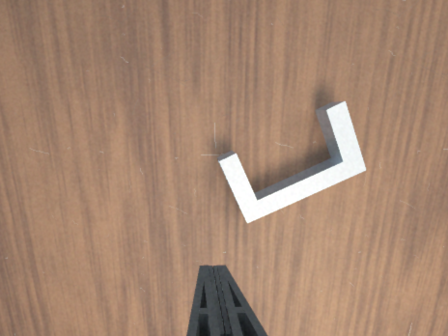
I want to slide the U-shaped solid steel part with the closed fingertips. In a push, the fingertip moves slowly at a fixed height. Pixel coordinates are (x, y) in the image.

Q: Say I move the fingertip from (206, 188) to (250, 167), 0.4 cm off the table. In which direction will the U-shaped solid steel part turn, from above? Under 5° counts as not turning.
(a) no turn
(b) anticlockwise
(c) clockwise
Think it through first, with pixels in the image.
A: In the image, it goes mostly right.
The center of mass is at (292, 172).
The push's line passes above the center of mass.
Pushing right, above the center of mass, turns it clockwise.
Answer: c
